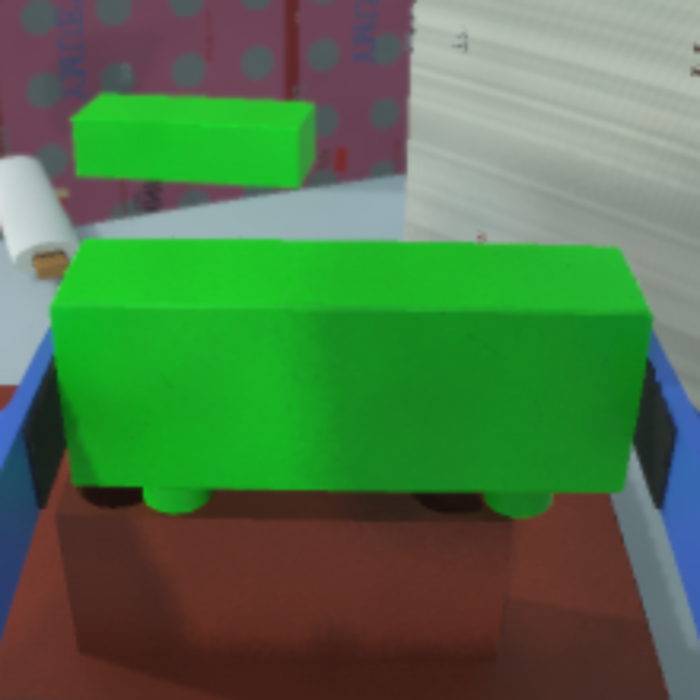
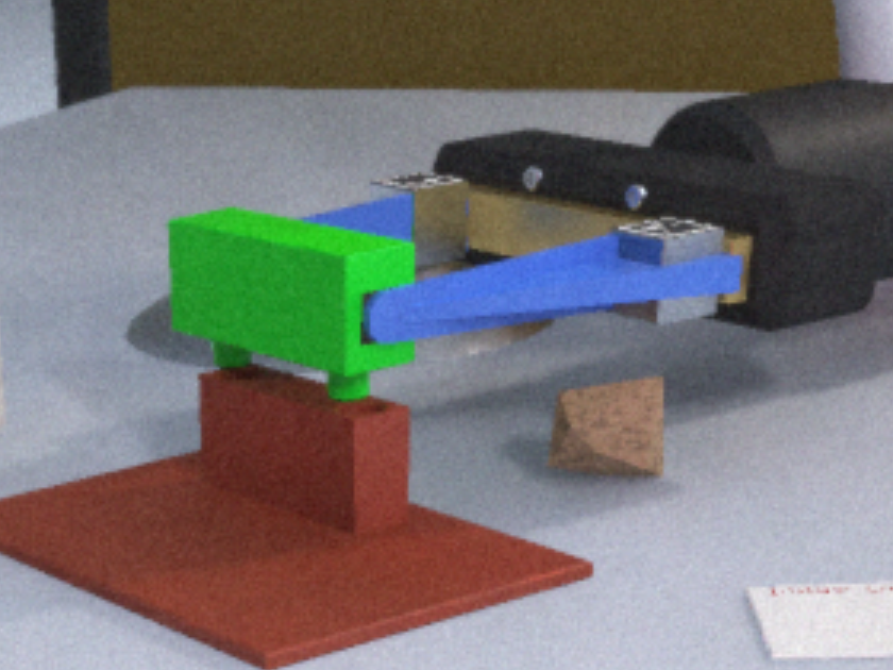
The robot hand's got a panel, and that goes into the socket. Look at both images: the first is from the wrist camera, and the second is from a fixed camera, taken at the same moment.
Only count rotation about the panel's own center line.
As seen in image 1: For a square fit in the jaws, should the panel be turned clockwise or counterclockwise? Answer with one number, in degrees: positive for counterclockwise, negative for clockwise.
0
